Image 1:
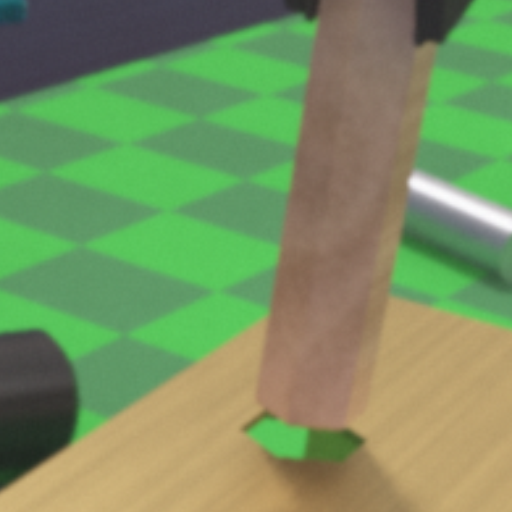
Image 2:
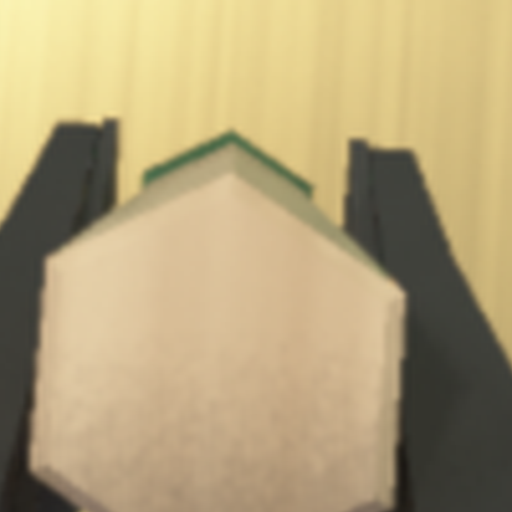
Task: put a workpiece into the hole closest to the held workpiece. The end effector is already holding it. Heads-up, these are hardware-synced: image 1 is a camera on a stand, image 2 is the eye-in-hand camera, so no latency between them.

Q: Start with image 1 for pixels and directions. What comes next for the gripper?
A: It's lined up and straight, so push it straight in.
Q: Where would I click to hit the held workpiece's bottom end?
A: [309, 410]
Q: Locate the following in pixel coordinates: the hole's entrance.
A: [303, 434]
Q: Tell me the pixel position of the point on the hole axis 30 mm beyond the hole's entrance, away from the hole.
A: [343, 211]
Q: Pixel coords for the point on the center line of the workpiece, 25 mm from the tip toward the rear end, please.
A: [343, 223]
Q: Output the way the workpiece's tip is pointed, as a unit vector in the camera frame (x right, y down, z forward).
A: [-0.08, 0.87, 0.48]
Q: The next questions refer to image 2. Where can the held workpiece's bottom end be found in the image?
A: [227, 231]
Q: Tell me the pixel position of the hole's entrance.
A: [224, 228]
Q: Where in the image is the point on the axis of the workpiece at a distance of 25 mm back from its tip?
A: [225, 251]
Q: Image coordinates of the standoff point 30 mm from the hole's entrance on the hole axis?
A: [222, 252]
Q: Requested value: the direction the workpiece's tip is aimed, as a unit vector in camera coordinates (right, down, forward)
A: [0.09, 0.14, 0.99]
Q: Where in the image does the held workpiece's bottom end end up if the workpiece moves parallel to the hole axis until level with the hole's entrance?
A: [227, 229]
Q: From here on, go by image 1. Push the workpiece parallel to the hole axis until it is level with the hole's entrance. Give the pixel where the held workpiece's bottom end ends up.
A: [305, 435]
